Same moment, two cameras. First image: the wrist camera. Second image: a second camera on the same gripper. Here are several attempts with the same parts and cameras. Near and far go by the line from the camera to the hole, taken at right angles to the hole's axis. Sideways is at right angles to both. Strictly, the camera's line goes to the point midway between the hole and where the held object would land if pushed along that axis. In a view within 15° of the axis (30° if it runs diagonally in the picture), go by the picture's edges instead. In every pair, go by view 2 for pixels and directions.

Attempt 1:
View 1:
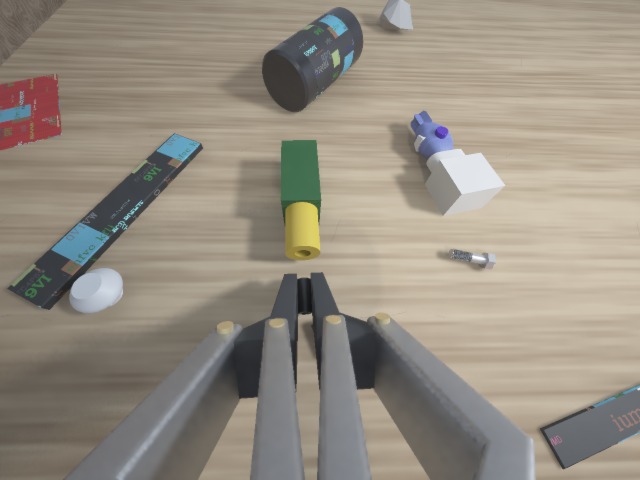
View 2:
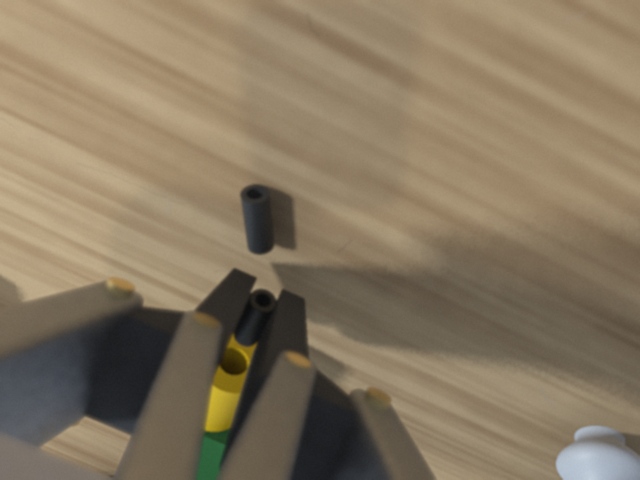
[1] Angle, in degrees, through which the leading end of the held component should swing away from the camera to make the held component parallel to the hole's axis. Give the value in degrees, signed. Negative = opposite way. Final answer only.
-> 0.0
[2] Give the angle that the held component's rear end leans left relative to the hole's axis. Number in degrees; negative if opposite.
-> 0.0
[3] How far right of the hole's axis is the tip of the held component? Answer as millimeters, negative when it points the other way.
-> 0.0
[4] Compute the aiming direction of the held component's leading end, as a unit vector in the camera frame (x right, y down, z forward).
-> [-0.32, 0.60, 0.73]

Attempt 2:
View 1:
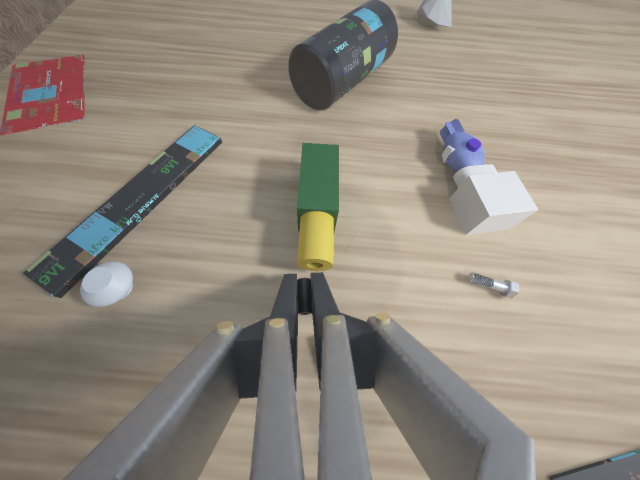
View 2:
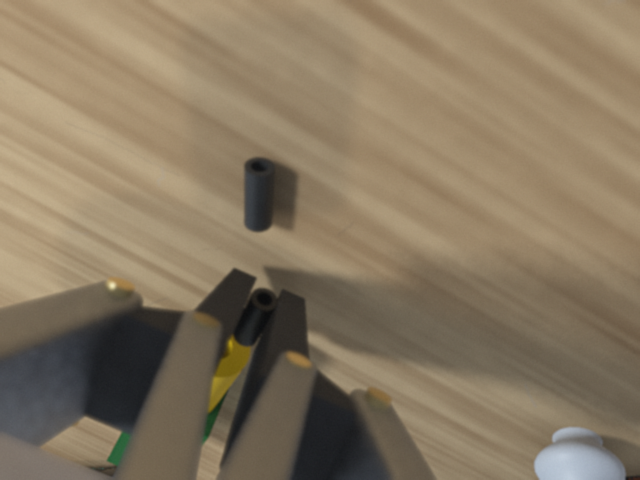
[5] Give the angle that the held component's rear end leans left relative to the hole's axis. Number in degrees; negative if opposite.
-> 4.3
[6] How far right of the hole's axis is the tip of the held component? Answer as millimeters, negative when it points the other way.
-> 4.9
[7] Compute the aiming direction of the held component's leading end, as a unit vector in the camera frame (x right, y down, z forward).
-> [-0.35, 0.62, 0.71]

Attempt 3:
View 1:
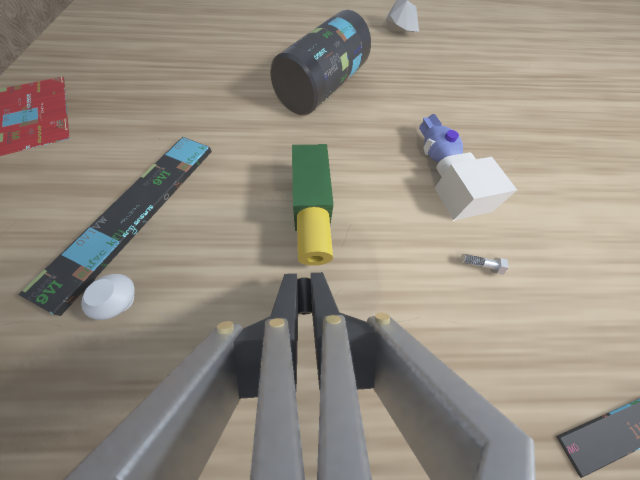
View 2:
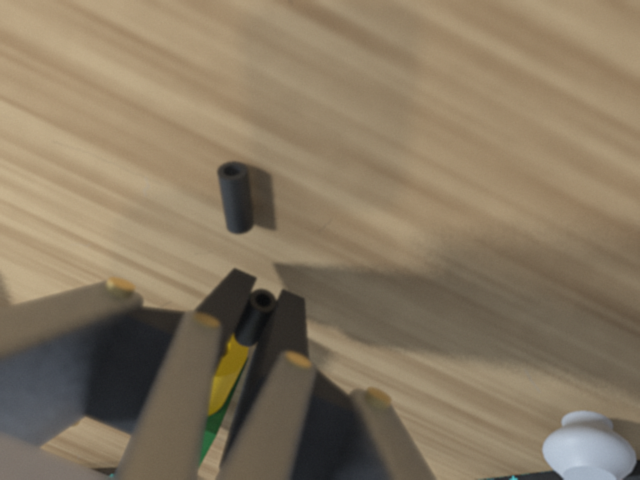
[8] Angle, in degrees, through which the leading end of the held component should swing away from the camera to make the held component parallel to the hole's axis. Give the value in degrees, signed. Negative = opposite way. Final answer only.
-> 0.0
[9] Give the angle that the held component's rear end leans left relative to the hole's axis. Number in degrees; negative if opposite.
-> 0.0
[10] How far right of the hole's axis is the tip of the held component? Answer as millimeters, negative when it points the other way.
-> 6.6
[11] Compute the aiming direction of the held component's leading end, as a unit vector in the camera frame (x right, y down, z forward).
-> [-0.32, 0.60, 0.73]

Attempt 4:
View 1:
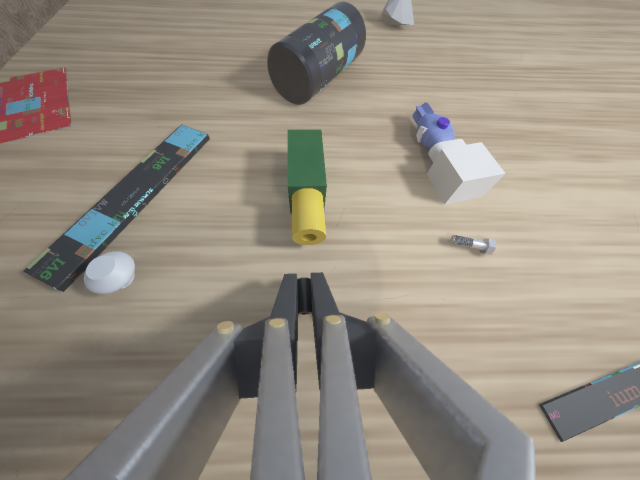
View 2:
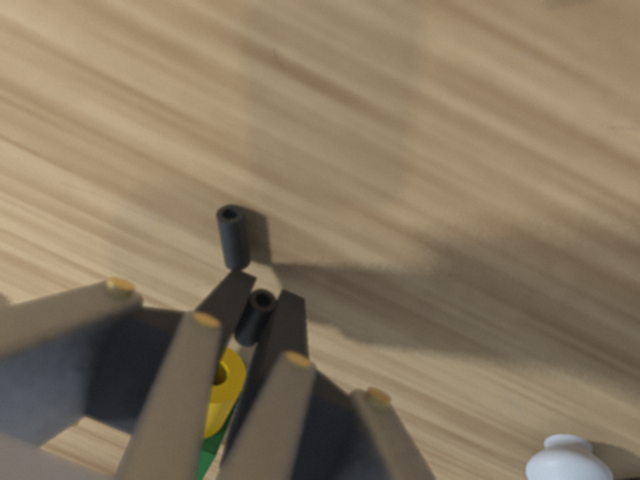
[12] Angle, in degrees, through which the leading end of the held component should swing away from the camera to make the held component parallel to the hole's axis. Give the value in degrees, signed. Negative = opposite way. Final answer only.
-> 0.0
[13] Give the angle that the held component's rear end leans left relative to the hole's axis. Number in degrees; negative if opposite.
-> 0.0
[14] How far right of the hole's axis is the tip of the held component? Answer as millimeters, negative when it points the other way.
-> 3.8
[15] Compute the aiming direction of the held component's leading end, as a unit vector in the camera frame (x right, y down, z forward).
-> [-0.32, 0.60, 0.73]
